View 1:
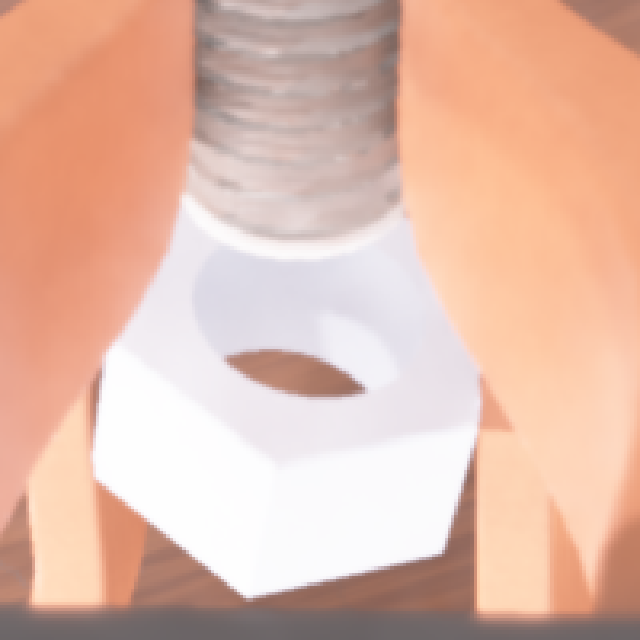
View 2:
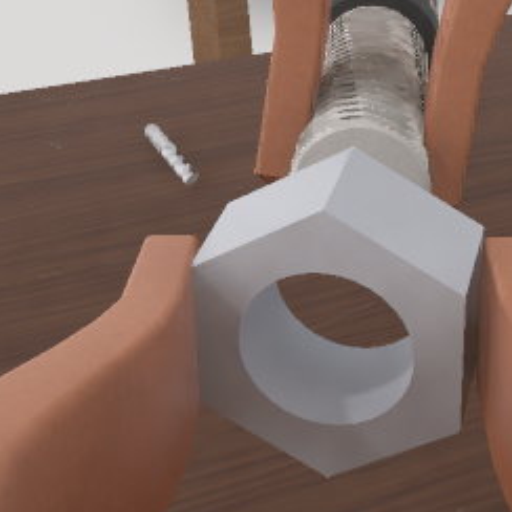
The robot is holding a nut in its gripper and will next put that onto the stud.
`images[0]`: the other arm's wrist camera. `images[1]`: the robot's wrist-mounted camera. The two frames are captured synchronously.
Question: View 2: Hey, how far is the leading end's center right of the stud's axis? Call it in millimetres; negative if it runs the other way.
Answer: 0.4
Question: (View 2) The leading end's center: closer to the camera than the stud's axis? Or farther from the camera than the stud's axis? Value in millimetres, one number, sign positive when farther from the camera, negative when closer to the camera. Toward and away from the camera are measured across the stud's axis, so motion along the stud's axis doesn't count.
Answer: 4.3
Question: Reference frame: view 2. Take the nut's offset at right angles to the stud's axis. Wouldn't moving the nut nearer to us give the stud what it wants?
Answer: Yes
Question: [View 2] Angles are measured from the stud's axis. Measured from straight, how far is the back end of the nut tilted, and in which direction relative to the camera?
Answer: 7.0°, away from the camera
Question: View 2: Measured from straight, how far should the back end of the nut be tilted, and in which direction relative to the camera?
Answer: 7.0°, toward the camera
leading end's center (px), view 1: (309, 307)
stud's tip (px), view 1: (298, 190)
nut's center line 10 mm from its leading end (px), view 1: (289, 401)
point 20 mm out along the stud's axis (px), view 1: (299, 423)
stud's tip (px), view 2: (359, 191)
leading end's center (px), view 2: (354, 278)
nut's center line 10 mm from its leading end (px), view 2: (333, 330)
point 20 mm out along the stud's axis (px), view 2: (352, 266)
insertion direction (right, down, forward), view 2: [0.05, -0.40, 0.91]
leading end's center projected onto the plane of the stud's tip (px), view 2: (359, 228)
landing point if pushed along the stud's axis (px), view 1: (308, 153)
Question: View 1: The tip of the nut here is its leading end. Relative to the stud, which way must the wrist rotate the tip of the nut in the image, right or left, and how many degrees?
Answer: Left, 8.4 degrees
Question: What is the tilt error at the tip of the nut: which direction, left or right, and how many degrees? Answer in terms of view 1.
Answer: Right, 8.4°
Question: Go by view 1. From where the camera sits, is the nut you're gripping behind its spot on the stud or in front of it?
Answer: Behind
